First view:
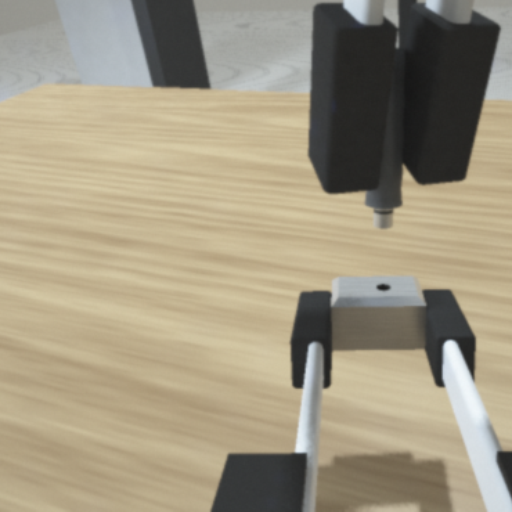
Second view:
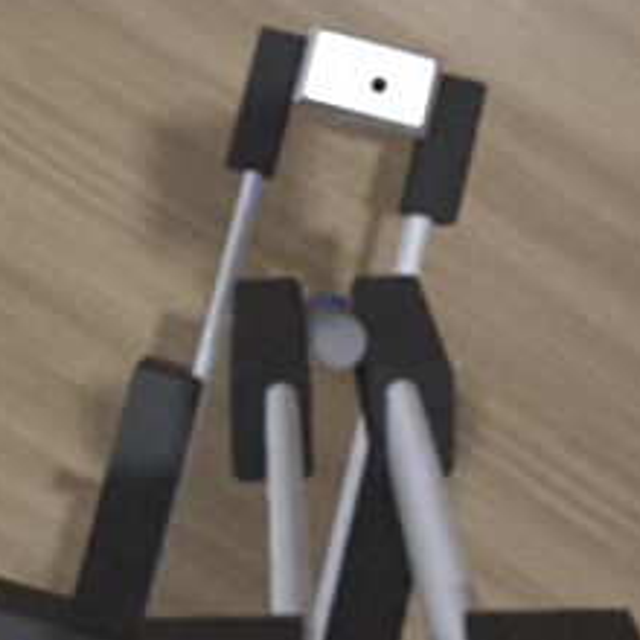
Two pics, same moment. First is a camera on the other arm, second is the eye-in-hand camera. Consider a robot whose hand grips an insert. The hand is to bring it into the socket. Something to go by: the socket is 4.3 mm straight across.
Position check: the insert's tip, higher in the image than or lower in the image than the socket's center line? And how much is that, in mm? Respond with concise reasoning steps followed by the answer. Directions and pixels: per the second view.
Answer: Tip at (319, 312), socket at (378, 85)
Gap along the axis ≈ 34.9 mm
Pushed straight in, it lands at (309, 286)
Its miss has a component of 201.1 px down in the image
Scale that way ≈ 5.24 px/mm
Offset = 201.1 / 5.24 = 38.4 mm
=> Lower, 38.4 mm

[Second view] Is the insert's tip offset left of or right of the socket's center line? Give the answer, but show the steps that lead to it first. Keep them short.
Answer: Tip at (319, 312), socket at (378, 85)
Gap along the axis ≈ 34.9 mm
Pushed straight in, it lands at (309, 286)
Its miss has a component of 71.3 px left
Scale that way ≈ 5.21 px/mm
Offset = 71.3 / 5.21 = 13.7 mm
=> Left

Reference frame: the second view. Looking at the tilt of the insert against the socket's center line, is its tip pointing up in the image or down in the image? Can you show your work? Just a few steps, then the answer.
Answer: Tip at (319, 312)
30 mm back along its center line: (336, 336)
If it were straight, that would be at (331, 345)
The difference has a component of 8.1 px up in the image
At about 7.86 px/mm, that's 8.1 / 7.86 = 1.0 mm
Its rear end leans asin(1.0 / 30) = 2° that way, so its tip points down in the image
=> Down
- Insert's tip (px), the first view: (383, 225)
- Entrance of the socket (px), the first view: (383, 287)
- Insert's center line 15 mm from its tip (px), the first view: (384, 150)
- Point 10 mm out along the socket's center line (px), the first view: (383, 255)
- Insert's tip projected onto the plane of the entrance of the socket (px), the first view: (382, 378)
